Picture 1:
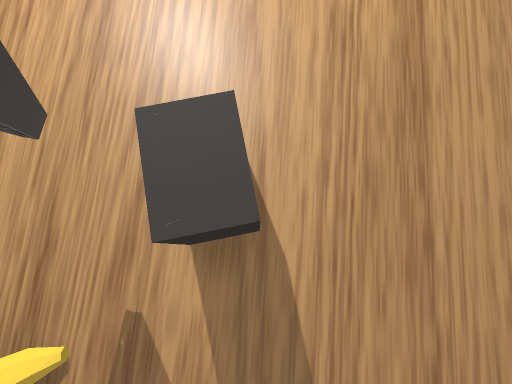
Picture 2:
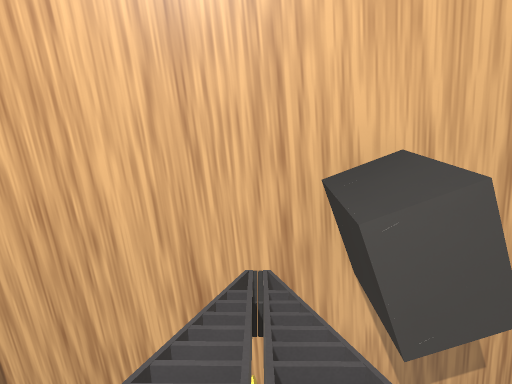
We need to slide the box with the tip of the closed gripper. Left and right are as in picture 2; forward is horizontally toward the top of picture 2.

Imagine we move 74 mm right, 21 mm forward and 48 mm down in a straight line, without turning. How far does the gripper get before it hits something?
About 42 mm
